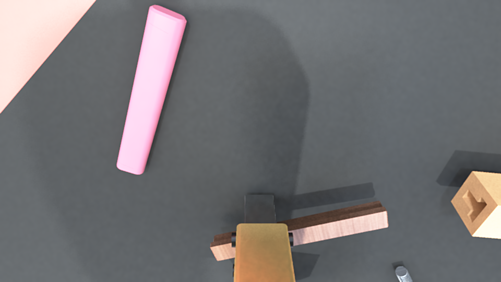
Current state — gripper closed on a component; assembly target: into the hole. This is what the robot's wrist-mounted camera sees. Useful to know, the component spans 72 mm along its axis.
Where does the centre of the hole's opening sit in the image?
(472, 203)
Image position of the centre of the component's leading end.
(383, 211)
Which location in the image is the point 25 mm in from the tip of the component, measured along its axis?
(321, 223)
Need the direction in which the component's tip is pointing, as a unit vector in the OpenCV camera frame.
[0.96, -0.24, -0.15]
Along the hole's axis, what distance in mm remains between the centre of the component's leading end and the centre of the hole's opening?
25.1 mm
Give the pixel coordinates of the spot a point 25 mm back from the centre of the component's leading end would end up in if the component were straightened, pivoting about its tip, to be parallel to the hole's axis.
(322, 205)
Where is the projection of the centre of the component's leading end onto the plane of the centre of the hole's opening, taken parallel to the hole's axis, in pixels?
(445, 216)
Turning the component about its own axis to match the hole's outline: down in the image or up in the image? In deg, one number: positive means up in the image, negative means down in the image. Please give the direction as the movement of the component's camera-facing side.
-6
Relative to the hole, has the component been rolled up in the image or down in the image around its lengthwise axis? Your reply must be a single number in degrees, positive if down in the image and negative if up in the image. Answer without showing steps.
-6
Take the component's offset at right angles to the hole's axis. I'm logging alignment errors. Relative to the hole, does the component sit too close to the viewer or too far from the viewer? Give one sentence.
It sits too far from the viewer.
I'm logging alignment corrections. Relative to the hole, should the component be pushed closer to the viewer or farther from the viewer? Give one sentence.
It should be pushed closer to the viewer.
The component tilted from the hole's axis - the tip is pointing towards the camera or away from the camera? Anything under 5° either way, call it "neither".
Towards
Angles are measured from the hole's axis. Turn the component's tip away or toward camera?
away
